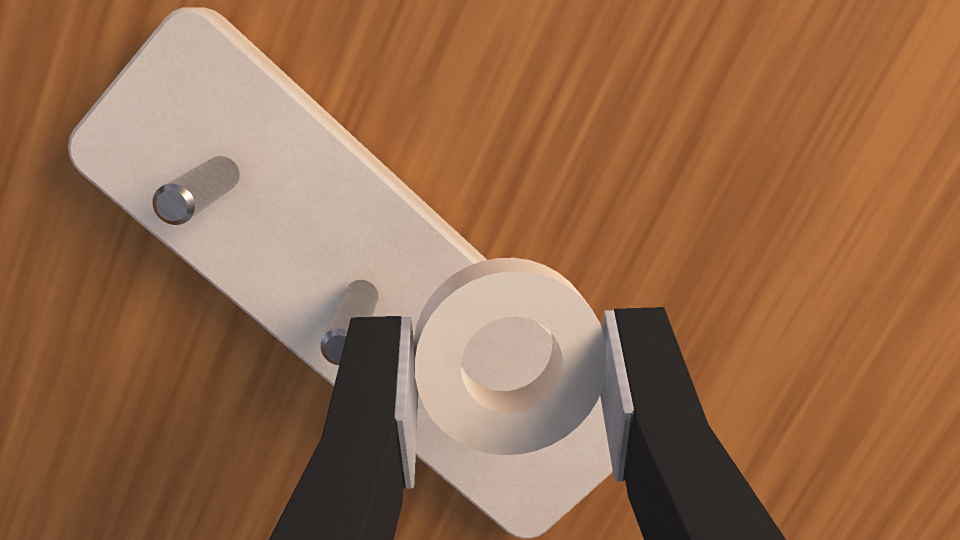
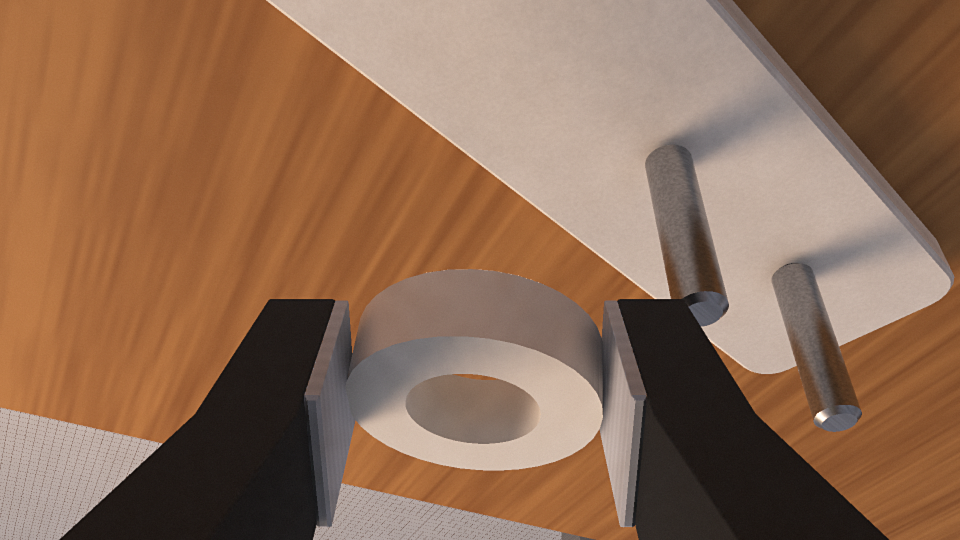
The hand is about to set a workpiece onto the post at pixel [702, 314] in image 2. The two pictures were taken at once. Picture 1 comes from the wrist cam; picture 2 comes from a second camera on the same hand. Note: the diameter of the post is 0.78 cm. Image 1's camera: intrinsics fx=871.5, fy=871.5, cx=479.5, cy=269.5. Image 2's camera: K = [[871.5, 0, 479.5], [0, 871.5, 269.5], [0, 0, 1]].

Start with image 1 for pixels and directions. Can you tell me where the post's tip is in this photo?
(339, 349)

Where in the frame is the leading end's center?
(504, 346)

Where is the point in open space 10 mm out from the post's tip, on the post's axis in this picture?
(331, 369)

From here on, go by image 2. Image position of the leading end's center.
(479, 345)

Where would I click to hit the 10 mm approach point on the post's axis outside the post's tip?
(715, 372)

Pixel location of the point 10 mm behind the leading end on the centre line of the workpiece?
(473, 407)

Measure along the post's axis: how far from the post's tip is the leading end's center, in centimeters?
0.44 cm

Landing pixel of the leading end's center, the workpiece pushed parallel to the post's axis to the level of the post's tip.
(479, 320)

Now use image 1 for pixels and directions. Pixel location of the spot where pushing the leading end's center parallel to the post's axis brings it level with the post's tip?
(504, 337)

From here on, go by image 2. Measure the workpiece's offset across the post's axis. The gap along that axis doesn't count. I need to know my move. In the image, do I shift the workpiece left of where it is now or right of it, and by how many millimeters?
Right of it, 31.6 mm

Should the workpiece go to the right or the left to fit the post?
It should go to the right.

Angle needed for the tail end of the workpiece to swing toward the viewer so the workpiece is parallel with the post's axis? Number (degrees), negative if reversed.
+1

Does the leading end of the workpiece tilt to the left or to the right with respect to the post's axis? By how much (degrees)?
Right, 6°

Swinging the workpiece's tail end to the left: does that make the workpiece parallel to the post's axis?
No
